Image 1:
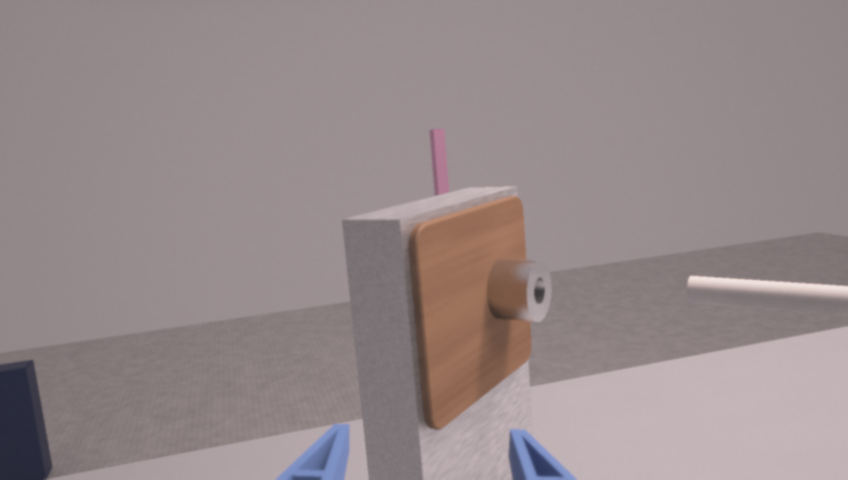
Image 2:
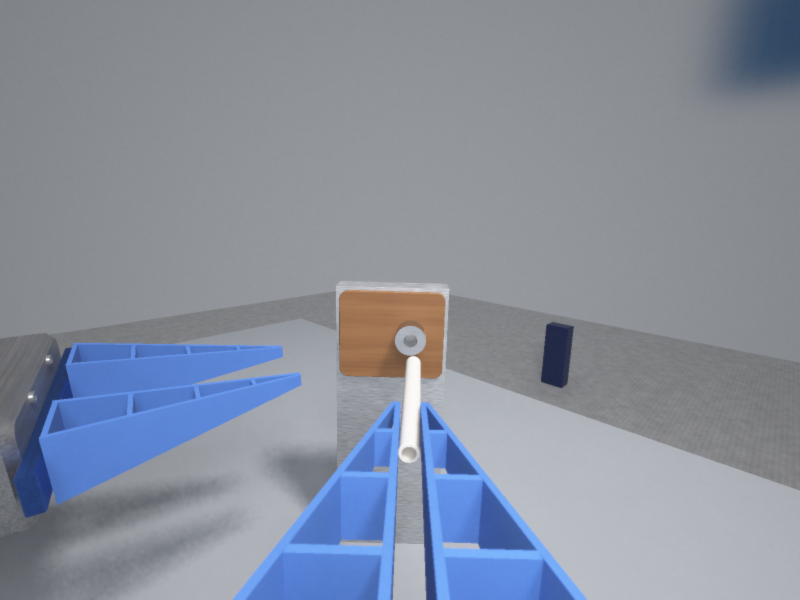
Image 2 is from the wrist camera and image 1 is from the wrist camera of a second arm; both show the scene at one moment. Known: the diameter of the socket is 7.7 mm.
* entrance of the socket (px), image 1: (539, 291)
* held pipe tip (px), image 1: (690, 289)
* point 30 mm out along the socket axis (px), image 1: (647, 297)
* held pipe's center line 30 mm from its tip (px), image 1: (826, 299)
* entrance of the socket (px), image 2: (410, 340)
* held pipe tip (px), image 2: (413, 363)
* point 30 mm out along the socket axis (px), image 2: (410, 359)
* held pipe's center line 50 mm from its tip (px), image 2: (410, 418)
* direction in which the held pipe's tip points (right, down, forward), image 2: [0.03, -0.22, 0.97]
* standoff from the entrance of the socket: 40 mm
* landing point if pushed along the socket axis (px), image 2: (412, 337)
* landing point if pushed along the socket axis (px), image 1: (540, 282)

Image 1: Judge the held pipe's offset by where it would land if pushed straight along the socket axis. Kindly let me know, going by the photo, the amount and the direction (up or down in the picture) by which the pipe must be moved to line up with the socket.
Down, 3 mm

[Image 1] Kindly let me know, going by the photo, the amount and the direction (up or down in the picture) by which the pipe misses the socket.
Up, 3 mm
